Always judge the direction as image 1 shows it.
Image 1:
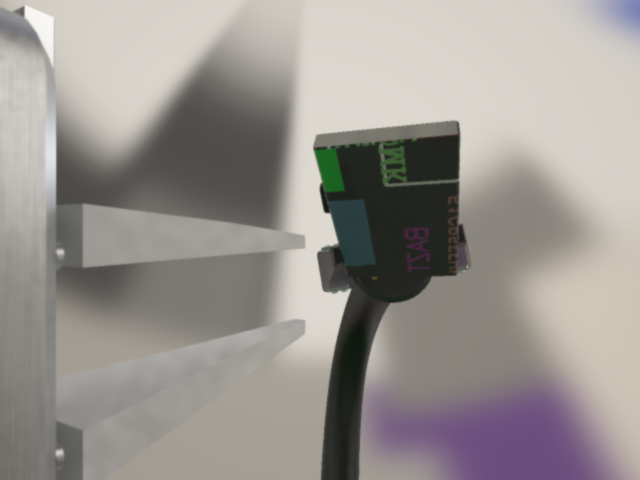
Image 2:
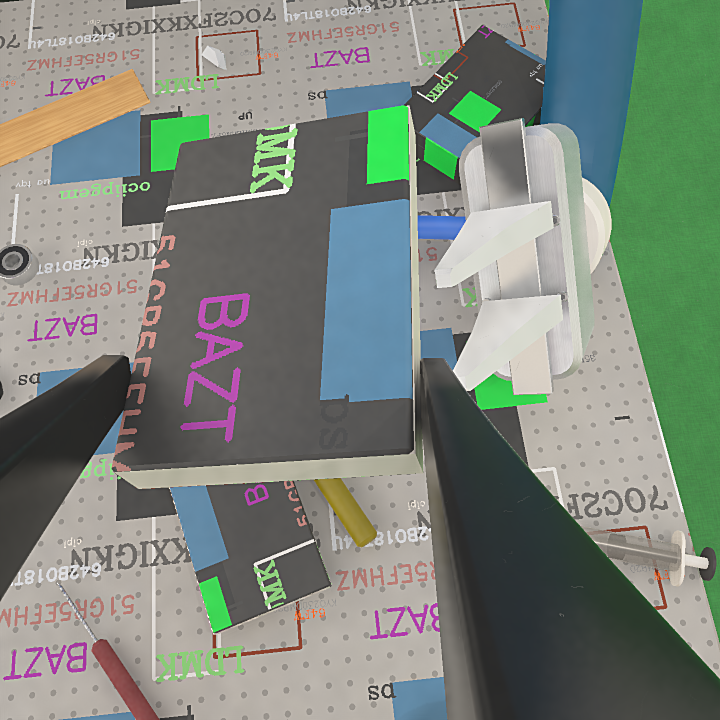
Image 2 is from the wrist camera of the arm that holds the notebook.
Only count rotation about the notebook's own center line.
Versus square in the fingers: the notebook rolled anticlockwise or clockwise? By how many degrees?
Clockwise, 11°
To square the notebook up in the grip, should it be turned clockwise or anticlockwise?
Anticlockwise
